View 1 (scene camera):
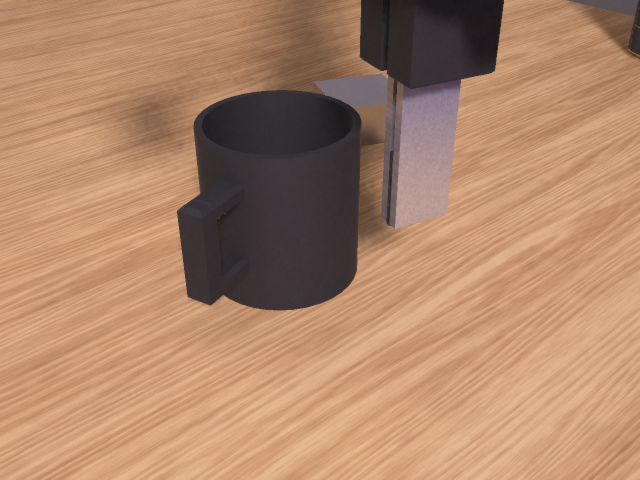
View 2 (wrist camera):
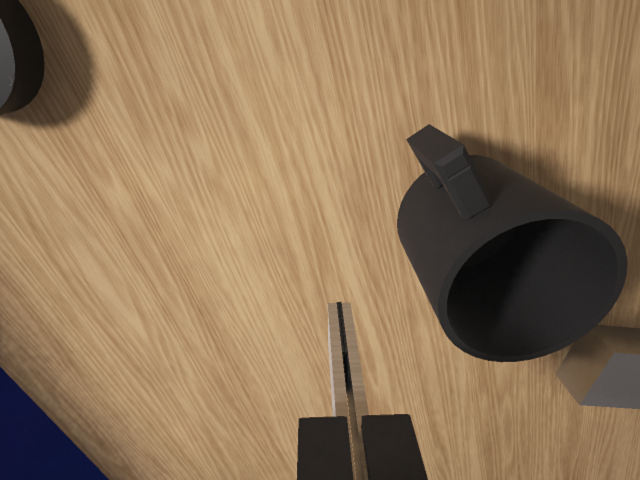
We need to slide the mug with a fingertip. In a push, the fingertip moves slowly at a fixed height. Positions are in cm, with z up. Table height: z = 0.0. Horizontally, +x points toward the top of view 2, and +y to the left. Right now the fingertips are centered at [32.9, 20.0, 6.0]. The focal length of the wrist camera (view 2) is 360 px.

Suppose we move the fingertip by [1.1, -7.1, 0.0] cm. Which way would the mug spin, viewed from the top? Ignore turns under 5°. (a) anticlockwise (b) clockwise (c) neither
a
